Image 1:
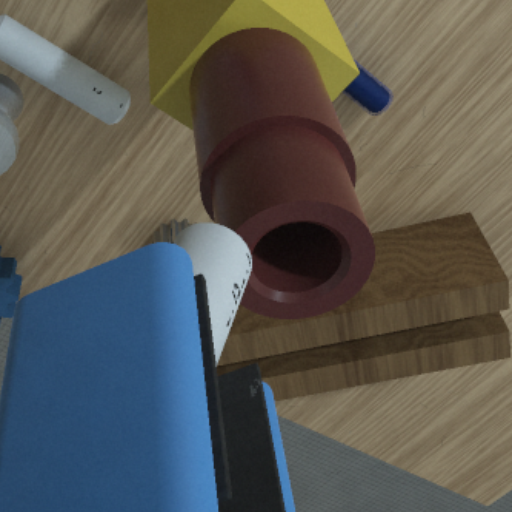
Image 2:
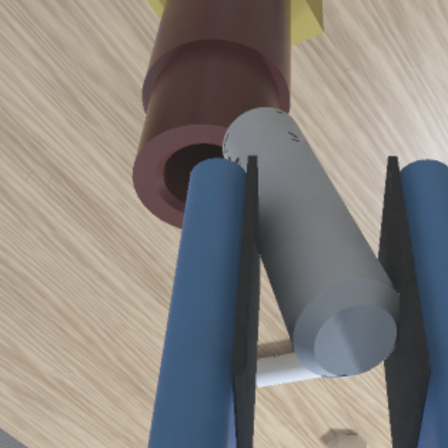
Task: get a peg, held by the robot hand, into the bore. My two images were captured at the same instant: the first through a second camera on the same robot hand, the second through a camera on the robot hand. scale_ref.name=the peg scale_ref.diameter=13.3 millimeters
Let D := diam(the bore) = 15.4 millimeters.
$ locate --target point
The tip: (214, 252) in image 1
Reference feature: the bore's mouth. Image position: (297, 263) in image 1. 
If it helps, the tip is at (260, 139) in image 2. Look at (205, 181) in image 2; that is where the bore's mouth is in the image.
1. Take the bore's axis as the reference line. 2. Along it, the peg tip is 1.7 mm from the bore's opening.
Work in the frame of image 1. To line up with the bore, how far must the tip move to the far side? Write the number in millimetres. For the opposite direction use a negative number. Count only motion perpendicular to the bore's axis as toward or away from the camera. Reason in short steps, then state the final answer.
Image 1: tip at (214, 252), bore at (297, 263)
Image 2: tip at (260, 139), bore at (205, 181)
Let g be the gap along the axis, d the offset away from image 1's camera, and s the offset to the right in image 1
s ≈ -13.1 mm
In image 1 it looks -4.7 mm out along the axis: 0.66 g + 0.75 d + 0.05 s = -4.7
In image 2 it looks 8.0 mm across the axis (right is positive): -1.0 d - 0.09 s = 8.0
Solving: g = 1.6 mm, d = -6.8 mm
=> 6.8

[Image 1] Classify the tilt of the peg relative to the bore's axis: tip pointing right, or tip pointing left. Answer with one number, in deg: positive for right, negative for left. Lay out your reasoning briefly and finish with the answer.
Tip at (214, 252)
10 mm back along its center line: (198, 286)
If it were straight, that would be at (219, 294)
The difference has a component of 18.4 px left
At about 6.55 px/mm, that's 18.4 / 6.55 = 2.8 mm
Its back end leans asin(2.8 / 10) = 16° that way, so its tip points right
=> 16

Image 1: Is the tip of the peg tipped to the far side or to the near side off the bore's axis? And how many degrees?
far side, 11 degrees
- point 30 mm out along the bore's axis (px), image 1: (332, 404)
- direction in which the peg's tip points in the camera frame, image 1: [0.31, -0.46, 0.83]
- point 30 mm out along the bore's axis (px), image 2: (186, 321)
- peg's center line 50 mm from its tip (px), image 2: (351, 331)
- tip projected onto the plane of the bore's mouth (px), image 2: (260, 132)
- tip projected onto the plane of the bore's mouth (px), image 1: (213, 246)

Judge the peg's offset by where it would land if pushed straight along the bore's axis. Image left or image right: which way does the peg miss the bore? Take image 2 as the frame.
Image right

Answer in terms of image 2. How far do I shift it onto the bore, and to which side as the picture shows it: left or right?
8.6 mm to the left
